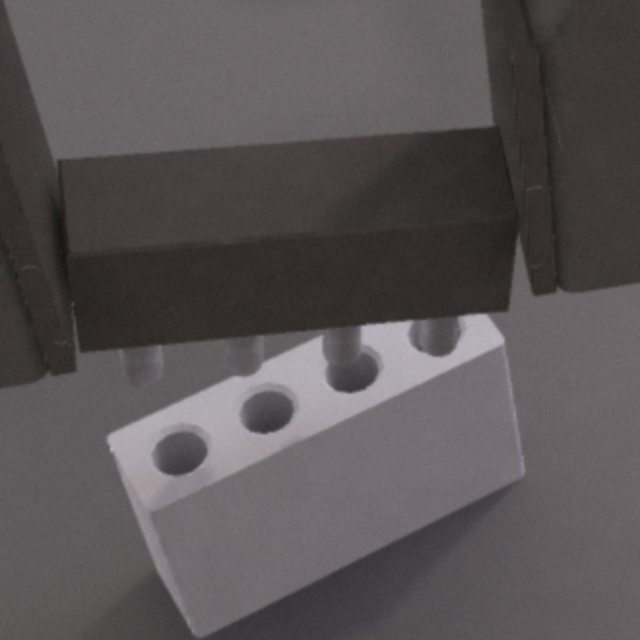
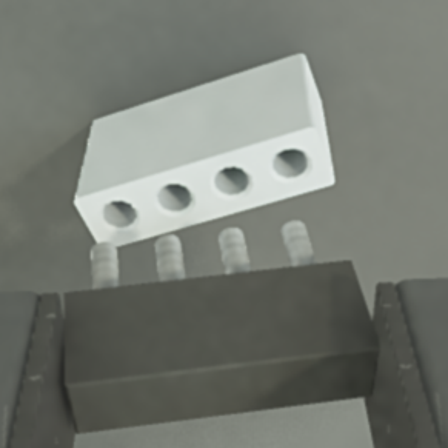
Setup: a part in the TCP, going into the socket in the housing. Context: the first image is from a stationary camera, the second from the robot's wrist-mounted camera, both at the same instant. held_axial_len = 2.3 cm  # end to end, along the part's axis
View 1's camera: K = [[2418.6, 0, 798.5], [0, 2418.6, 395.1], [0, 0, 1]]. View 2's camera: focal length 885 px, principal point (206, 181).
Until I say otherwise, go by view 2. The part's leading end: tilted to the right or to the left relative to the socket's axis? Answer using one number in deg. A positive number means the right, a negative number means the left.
-9
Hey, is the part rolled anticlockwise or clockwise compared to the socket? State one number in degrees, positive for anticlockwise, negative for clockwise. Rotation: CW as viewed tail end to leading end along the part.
-19
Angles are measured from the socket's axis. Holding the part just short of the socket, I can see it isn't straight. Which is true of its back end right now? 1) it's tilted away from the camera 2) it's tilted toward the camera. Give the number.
1
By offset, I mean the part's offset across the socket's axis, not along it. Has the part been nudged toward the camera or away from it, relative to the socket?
Away from it
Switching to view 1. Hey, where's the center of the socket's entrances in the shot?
(308, 388)
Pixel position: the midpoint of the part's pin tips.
(292, 356)
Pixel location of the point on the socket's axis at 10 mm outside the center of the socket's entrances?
(288, 314)
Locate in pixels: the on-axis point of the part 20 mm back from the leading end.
(291, 210)
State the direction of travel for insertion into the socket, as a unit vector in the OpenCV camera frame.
[0.00, 0.61, 0.80]
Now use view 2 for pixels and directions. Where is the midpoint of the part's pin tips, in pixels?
(199, 239)
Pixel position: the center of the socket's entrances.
(202, 191)
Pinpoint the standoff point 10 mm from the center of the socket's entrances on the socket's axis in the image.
(201, 240)
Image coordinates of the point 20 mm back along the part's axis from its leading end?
(222, 370)
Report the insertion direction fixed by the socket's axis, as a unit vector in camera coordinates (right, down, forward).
[0.02, -0.58, 0.81]
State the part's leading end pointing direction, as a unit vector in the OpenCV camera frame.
[-0.13, -0.66, 0.74]
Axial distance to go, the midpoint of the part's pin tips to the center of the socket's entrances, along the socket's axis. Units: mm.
7.3 mm
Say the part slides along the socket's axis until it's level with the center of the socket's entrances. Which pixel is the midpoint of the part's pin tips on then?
(200, 205)
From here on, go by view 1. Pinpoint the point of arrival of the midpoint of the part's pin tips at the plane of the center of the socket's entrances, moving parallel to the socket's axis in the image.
(307, 409)
